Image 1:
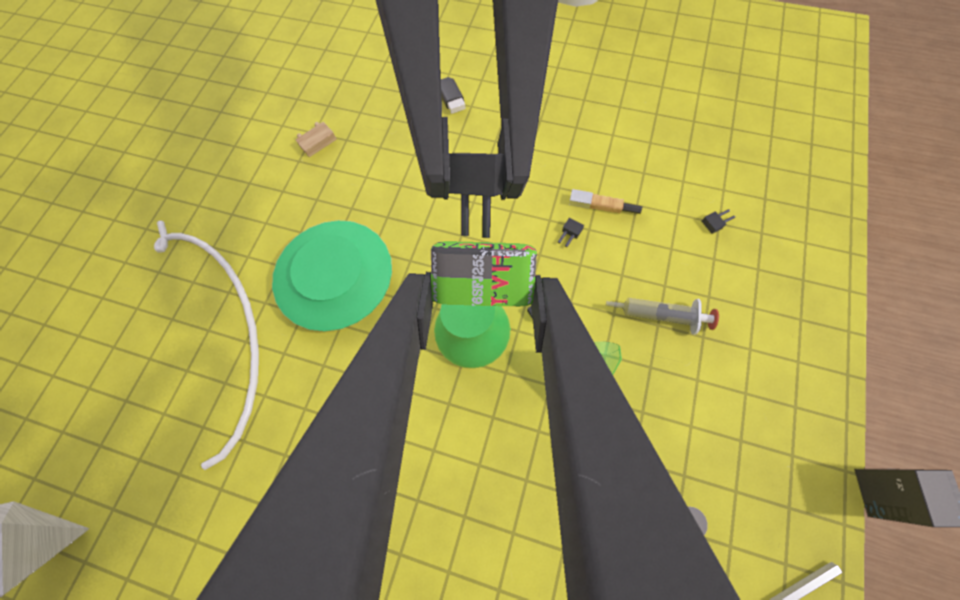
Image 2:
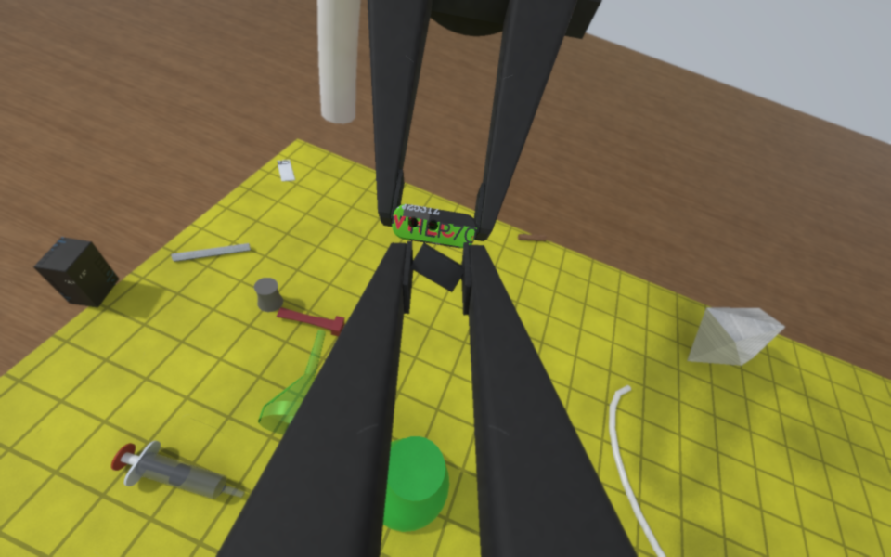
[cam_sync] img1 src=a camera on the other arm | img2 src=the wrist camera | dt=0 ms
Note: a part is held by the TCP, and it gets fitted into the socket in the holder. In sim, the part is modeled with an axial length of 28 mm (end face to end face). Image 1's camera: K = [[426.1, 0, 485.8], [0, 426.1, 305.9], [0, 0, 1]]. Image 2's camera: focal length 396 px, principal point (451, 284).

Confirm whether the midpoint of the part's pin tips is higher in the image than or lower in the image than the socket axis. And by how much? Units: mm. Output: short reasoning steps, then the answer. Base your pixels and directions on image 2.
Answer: Leading end at (437, 259), socket at (423, 224)
Gap along the axis ≈ 0.3 mm
Pushed straight in, it lands at (437, 259)
Its miss has a component of 35.3 px down in the image
Scale that way ≈ 2.48 px/mm
Offset = 35.3 / 2.48 = 14.2 mm
Final answer: 14.2 mm lower
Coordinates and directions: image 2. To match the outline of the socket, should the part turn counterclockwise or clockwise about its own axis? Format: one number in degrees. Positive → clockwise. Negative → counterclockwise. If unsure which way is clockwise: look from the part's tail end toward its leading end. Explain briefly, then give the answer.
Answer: Across its leading end, its midline runs from (425, 252) to (448, 266)
Matched to the socket, that would run from (423, 257) to (450, 261)
So it's rolled about 22° clockwise
Final answer: -22
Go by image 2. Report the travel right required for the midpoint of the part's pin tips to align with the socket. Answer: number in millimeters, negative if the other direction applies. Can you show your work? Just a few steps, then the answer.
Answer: Leading end at (437, 259), socket at (423, 224)
Gap along the axis ≈ 0.3 mm
Pushed straight in, it lands at (437, 259)
Its miss has a component of 13.8 px right
Scale that way ≈ 2.47 px/mm
Offset = 13.8 / 2.47 = 5.6 mm
Final answer: -5.6
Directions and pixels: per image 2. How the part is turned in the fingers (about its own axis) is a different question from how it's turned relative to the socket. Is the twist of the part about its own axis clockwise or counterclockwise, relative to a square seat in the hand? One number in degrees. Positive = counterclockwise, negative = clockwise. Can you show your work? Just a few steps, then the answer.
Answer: Across its leading end, its midline runs from (425, 252) to (448, 266)
Square in the fingers, that would run from (423, 259) to (450, 259)
So it's rolled about 29° clockwise
Final answer: -29
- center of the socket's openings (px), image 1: (498, 247)
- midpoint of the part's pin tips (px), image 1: (475, 236)
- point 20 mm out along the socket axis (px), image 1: (501, 183)
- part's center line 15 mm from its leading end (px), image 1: (475, 192)
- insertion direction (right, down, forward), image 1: [-0.03, 0.92, 0.38]
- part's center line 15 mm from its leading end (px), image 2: (437, 264)
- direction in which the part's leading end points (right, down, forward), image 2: [-0.04, -0.18, 0.98]
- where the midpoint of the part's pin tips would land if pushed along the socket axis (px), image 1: (475, 237)
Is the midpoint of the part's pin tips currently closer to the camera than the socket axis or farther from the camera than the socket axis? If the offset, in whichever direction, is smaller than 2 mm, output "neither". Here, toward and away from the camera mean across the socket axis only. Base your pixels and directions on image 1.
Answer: farther
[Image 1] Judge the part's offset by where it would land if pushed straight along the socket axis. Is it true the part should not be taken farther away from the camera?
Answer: Yes
